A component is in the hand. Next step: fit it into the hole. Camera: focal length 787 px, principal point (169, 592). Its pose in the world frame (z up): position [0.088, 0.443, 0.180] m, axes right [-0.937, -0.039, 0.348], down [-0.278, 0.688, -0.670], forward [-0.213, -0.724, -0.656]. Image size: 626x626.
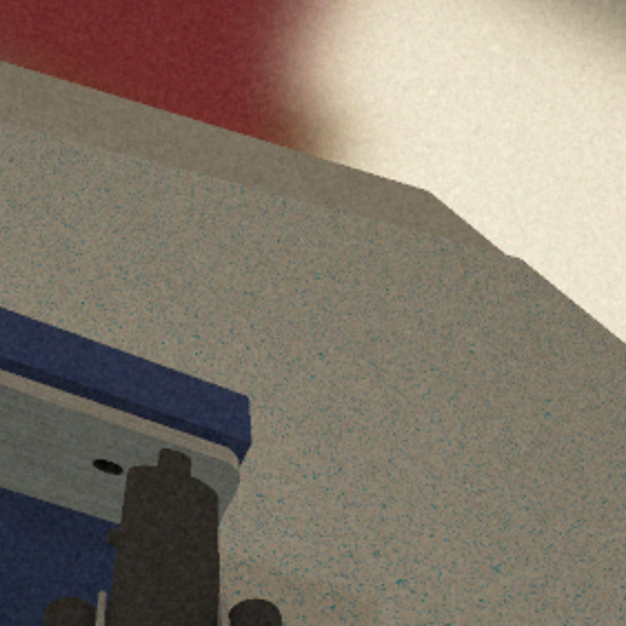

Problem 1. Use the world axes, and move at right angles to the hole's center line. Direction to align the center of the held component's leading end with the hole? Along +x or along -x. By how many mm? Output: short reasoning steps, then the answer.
Move right ≈ -13.4 mm, along [-0.97, 0.00, 0.23]
Move to the far side ≈ 21.4 mm, along [-0.23, 0.00, -0.97]
x: -13.4 × -0.97 + 21.4 × -0.23 = 8.1 mm
So: +x, 8.1 mm
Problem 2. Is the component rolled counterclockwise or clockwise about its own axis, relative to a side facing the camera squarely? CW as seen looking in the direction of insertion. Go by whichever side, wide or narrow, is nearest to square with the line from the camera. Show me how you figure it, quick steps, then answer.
Across its tip, its midline runs from (159, 450) to (191, 460)
Square to the camera, that would run from (158, 454) to (192, 456)
So it's rolled about 18° clockwise
So: Clockwise
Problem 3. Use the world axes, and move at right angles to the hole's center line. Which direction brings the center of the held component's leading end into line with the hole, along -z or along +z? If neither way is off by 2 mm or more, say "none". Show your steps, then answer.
Move right ≈ -13.4 mm, along [-0.97, 0.00, 0.23]
Move to the far side ≈ 21.4 mm, along [-0.23, 0.00, -0.97]
z: -13.4 × 0.23 + 21.4 × -0.97 = -23.8 mm
So: -z
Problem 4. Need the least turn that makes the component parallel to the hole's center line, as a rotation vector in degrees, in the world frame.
[0, 0, 0]
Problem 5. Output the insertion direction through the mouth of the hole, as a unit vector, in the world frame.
[0.00, -1.00, 0.00]
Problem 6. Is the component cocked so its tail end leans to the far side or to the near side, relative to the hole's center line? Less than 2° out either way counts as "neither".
neither
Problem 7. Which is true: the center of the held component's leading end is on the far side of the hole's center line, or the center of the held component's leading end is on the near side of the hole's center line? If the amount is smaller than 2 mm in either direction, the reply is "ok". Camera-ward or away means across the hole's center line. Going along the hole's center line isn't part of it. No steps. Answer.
Near side
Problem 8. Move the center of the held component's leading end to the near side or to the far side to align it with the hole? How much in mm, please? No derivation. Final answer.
Far side, 21.4 mm
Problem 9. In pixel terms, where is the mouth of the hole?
(108, 467)
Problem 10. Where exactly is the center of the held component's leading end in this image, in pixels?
(175, 455)
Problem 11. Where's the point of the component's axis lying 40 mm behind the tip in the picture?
(165, 605)
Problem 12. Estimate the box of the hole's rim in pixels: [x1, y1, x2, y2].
[93, 460, 122, 473]
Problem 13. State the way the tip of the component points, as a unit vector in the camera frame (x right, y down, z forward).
[0.04, -0.69, 0.72]
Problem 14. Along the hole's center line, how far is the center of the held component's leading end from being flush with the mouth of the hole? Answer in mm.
24.0 mm
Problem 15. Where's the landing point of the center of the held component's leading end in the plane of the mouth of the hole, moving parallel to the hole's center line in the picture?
(179, 391)
